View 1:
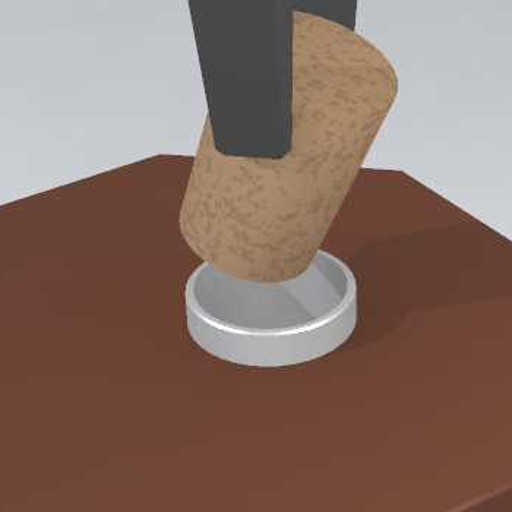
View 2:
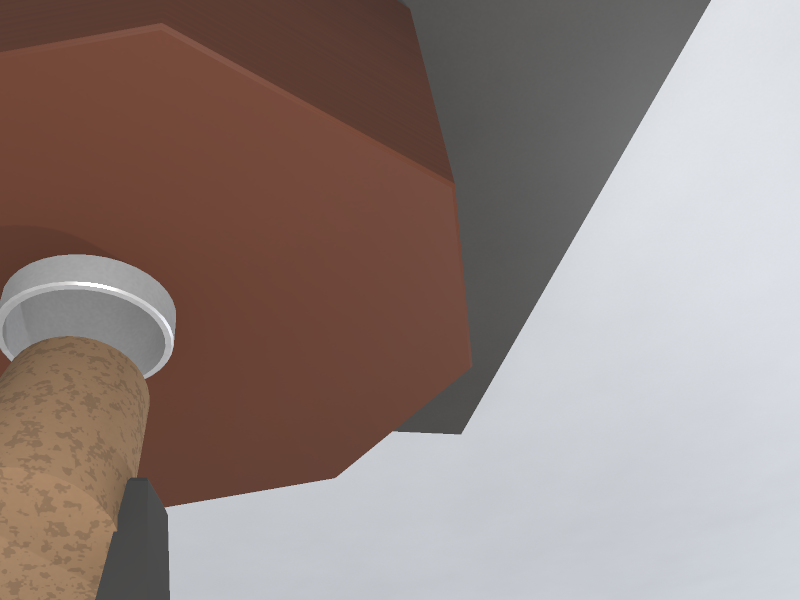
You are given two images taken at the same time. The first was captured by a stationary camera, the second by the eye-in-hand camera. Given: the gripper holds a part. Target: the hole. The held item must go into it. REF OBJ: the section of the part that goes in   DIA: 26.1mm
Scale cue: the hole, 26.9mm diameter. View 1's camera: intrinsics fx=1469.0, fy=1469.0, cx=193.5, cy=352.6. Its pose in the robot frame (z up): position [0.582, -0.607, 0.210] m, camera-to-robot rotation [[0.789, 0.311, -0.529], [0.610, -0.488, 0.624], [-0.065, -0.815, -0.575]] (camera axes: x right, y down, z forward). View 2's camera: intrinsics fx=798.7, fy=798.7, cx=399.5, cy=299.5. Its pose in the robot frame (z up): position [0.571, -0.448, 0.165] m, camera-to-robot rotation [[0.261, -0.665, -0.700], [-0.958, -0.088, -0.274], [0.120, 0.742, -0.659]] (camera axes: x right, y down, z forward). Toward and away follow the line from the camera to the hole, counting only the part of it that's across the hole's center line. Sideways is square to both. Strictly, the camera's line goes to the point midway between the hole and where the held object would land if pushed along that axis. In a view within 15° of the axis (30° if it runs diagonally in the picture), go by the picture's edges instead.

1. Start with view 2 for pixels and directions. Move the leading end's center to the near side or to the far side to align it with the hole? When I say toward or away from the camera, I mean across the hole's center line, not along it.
Near side
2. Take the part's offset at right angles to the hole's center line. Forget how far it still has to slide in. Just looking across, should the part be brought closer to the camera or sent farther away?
closer
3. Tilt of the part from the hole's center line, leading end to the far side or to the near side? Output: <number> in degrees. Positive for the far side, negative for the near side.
+19.9
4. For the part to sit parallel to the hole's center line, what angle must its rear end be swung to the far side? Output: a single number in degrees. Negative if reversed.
+19.9
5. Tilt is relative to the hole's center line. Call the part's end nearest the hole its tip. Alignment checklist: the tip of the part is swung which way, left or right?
right
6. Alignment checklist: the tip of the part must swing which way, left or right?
left
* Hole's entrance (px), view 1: [270, 285]
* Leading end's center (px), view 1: [246, 234]
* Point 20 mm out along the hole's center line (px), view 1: [266, 184]
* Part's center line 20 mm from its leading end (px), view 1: [282, 143]
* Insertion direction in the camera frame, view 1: [0.06, 0.82, 0.58]
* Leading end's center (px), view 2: [77, 396]
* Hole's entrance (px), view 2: [86, 341]
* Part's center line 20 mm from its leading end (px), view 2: [46, 471]
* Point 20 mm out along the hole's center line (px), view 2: [68, 438]
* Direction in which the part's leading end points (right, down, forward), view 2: [-0.12, -0.45, 0.88]
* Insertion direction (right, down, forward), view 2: [-0.12, -0.74, 0.66]
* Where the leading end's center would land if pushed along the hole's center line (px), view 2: [84, 357]
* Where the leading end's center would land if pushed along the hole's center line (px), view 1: [249, 276]
